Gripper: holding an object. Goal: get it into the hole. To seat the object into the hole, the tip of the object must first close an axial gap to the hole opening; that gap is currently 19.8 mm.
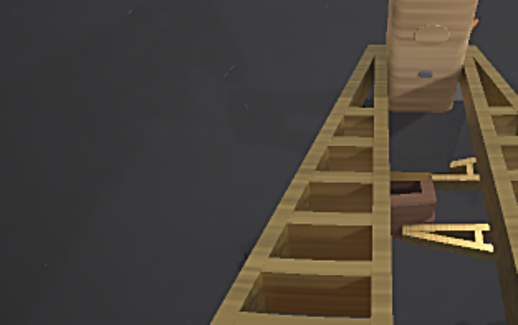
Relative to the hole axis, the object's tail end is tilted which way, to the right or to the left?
left
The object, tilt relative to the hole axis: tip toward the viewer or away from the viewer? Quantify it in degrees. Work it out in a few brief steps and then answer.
If it were straight, the object would be seen about 33° from end-on
It's seen about 24° from end-on
Its tail end leans 33 - 24 = 9° toward the viewer, so its tip points away from the viewer
Final answer: away, 9°
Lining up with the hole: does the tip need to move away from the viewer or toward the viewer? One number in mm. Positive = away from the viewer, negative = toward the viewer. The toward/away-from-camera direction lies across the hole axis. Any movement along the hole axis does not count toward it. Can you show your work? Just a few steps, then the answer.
Tip at (404, 174), hole at (399, 186)
Gap along the axis ≈ 19.8 mm
Pushed straight in, it lands at (397, 203)
Its miss has a component of 16.6 px toward the viewer
Scale that way ≈ 2.37 px/mm
Offset = 16.6 / 2.37 = 7.0 mm
Final answer: 7.0
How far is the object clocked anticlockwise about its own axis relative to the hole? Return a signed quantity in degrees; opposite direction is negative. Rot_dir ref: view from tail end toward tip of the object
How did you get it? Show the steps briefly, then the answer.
Across its tip, its midline runs from (383, 174) to (425, 174)
Matched to the hole, that would run from (383, 176) to (425, 172)
So it's rolled about 7° clockwise
Final answer: -7
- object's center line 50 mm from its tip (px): (417, 93)
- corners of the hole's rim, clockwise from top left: (377, 180), (419, 178), (422, 192), (379, 195)
